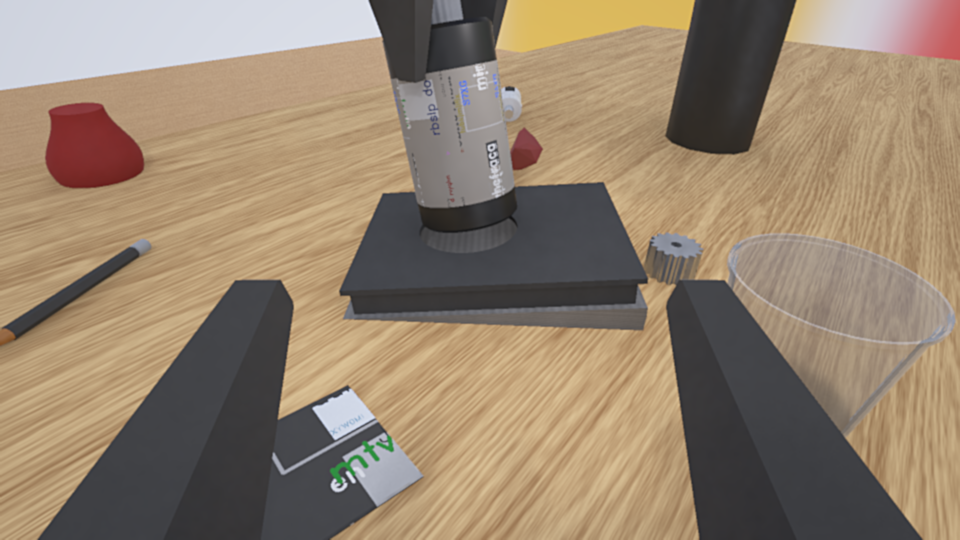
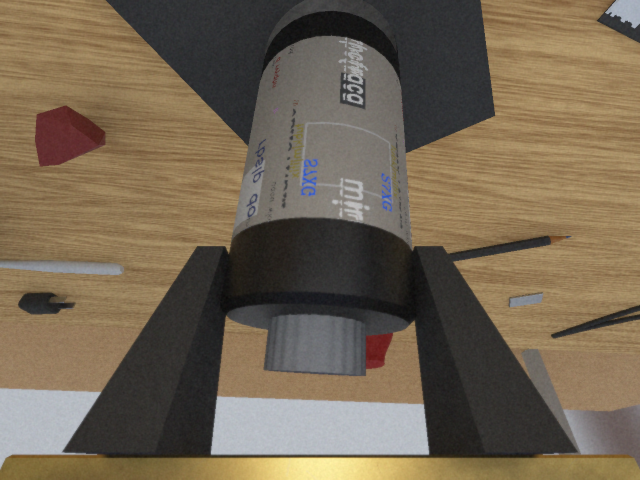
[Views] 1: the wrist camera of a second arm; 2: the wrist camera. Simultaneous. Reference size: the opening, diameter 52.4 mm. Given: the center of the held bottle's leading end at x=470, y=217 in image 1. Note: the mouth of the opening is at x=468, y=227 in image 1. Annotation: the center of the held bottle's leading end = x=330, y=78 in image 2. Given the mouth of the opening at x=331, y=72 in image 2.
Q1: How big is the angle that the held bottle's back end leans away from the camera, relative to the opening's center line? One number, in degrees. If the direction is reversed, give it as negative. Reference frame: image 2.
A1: 9
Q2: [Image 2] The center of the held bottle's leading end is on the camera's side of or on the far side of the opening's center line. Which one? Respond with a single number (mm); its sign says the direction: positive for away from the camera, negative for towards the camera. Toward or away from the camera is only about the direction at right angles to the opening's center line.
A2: -1.5
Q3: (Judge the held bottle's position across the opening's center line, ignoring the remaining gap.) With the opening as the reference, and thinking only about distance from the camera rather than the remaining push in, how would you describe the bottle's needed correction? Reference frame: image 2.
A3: Further from the camera
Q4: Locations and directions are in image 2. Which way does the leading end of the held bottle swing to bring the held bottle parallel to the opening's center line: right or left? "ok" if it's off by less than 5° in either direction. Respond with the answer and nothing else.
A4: Left
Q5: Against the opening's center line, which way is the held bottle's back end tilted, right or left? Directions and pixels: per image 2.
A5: Left
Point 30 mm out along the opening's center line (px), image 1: x=463, y=174
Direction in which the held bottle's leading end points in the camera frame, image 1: [0.16, 0.91, 0.39]
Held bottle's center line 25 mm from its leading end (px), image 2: x=328, y=129
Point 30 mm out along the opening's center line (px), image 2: x=335, y=120
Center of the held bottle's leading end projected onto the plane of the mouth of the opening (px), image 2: x=330, y=69
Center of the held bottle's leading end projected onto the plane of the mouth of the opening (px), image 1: x=471, y=228
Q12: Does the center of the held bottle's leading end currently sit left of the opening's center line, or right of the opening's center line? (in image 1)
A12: Right
